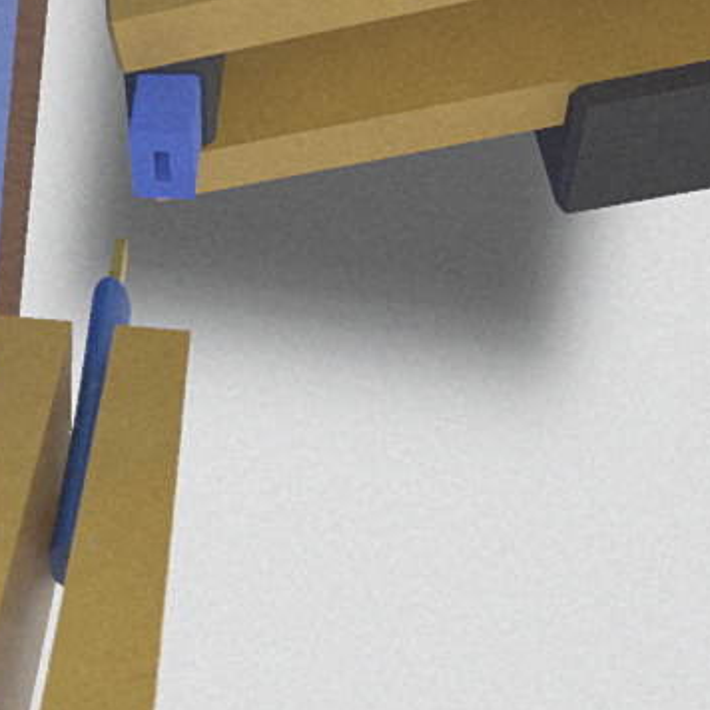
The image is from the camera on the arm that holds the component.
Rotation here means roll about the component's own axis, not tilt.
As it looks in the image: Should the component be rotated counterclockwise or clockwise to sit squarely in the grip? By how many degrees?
0 degrees
